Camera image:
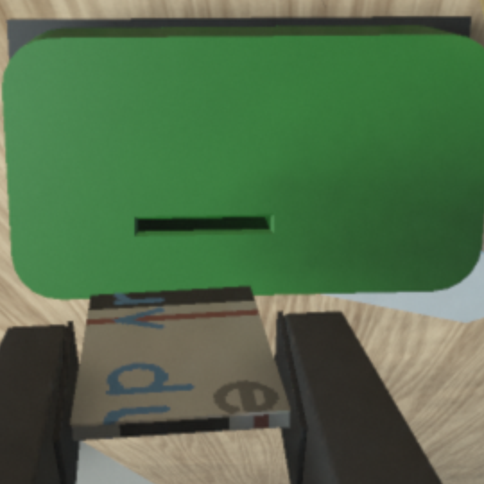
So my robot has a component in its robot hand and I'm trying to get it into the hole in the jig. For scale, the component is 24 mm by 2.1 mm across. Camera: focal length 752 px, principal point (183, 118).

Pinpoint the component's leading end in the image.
(171, 296)
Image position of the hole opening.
(204, 225)
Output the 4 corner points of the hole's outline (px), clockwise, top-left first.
(137, 220), (271, 217), (270, 230), (138, 233)
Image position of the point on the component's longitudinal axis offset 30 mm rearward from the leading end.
(180, 415)
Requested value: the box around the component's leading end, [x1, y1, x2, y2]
[90, 285, 250, 307]
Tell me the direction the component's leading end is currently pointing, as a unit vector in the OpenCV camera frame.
[-0.05, -0.21, 0.98]
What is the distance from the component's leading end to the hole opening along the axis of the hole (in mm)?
26 mm
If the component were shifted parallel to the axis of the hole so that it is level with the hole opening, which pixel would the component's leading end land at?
(167, 233)
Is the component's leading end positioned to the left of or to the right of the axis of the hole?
left
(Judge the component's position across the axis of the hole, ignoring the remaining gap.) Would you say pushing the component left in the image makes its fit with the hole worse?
Yes
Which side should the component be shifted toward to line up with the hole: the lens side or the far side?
the lens side
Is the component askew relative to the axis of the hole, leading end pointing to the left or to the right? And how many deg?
left, 0.6 deg
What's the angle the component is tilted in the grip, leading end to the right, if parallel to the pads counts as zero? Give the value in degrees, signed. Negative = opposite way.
-1.2
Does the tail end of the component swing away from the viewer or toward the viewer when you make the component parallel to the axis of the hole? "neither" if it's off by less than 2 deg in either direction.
neither
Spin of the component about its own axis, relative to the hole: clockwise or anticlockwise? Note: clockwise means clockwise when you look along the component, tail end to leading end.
anticlockwise
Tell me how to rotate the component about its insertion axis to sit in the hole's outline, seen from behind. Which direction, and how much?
Clockwise, 1.9 degrees
